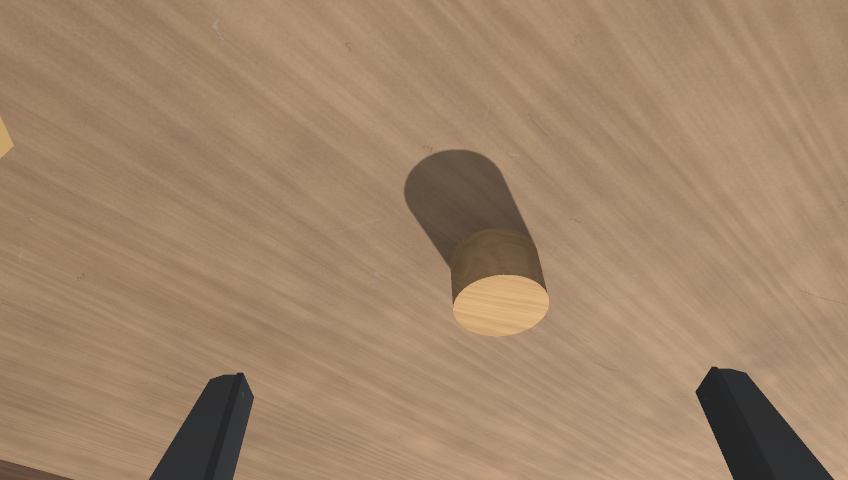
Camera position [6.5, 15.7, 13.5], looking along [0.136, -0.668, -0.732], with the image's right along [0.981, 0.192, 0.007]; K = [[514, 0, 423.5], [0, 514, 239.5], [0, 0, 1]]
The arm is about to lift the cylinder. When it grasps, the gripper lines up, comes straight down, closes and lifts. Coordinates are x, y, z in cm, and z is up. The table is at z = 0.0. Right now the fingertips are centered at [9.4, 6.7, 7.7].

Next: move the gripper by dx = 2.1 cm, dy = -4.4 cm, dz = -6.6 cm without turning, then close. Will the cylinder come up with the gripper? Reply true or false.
true
